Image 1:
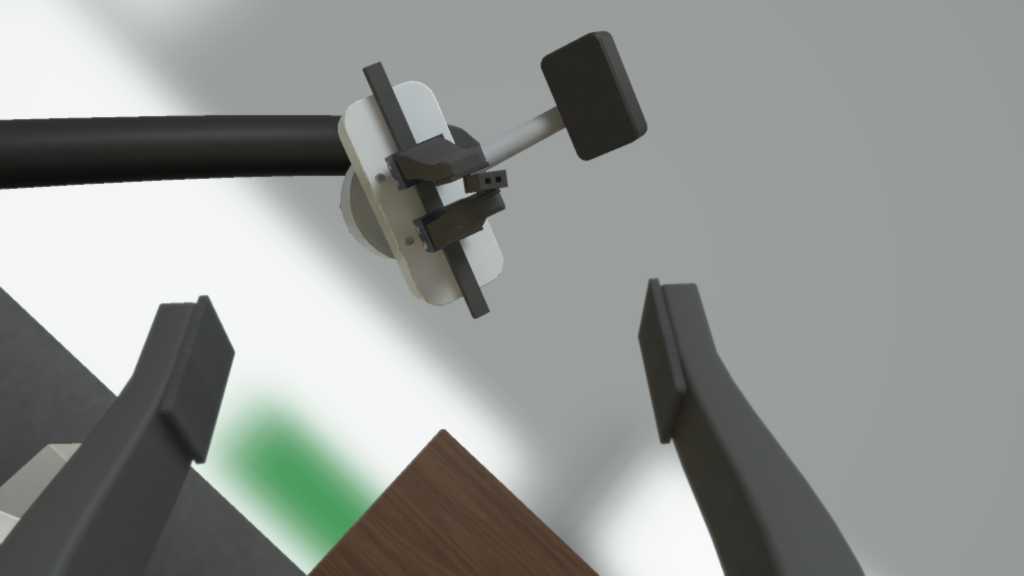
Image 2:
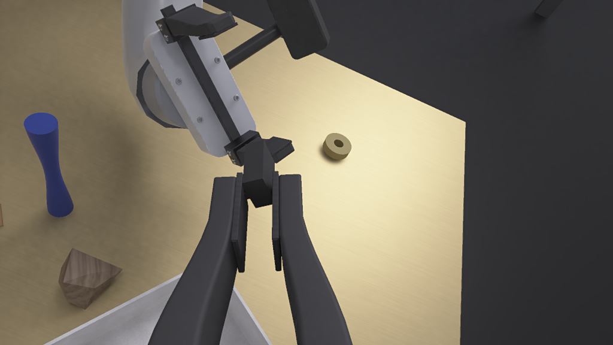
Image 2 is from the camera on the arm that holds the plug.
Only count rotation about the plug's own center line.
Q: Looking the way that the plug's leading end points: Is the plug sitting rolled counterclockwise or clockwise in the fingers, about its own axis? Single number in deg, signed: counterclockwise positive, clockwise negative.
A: 15.5
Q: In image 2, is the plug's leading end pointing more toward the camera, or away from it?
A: Away
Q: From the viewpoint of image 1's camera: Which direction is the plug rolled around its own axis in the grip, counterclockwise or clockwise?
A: Clockwise
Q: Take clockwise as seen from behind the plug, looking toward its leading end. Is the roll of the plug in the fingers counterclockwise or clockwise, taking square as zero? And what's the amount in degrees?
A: 15.5° counterclockwise
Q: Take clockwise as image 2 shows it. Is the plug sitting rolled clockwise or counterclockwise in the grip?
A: Counterclockwise
